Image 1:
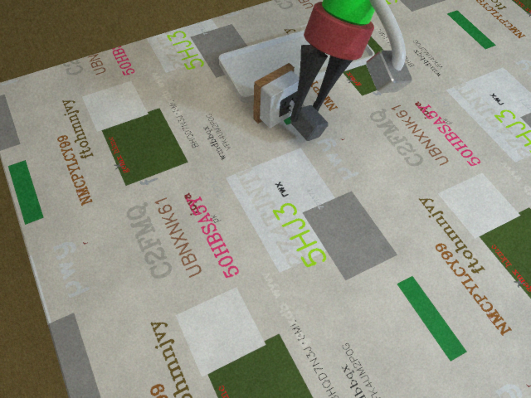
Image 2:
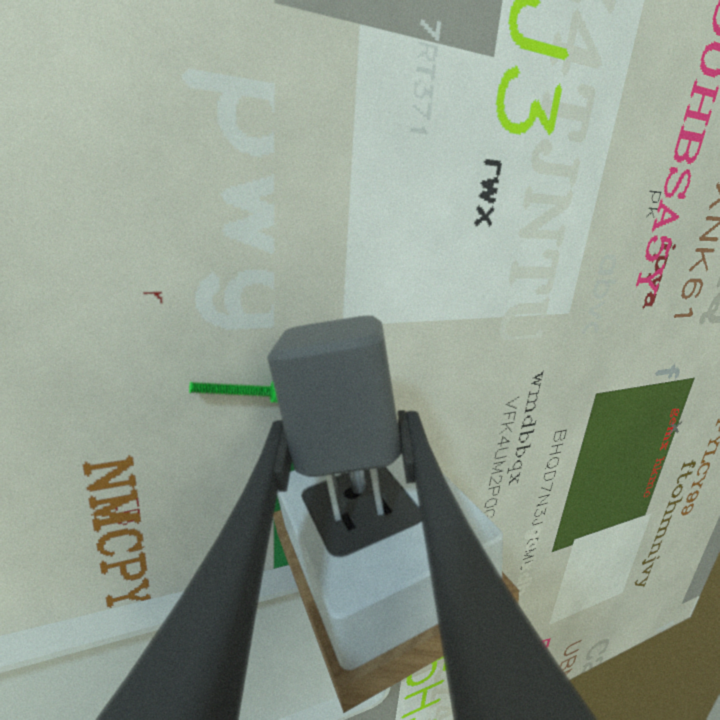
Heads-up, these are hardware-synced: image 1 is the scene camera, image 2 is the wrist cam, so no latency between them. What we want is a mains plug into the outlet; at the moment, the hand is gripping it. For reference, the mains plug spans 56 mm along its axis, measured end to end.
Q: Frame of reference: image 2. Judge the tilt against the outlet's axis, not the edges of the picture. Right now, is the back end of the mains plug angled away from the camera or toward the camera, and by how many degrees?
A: Away from the camera, 7 degrees
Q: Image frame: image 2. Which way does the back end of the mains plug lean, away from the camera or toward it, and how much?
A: Away from the camera, 7 degrees.
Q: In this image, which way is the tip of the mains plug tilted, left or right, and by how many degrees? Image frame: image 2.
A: Right, 2 degrees
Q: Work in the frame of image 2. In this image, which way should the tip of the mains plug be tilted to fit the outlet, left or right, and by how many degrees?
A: Left, 2 degrees
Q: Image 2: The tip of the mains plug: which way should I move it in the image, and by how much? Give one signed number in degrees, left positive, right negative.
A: 2°
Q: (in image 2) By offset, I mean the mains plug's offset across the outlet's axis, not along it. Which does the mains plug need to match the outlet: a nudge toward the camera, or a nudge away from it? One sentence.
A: It needs a nudge away from the camera.
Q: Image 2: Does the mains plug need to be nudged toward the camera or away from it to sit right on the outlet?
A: Away from it
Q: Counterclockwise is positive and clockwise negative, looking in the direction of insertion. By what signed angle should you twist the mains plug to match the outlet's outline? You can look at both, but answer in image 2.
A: +24°
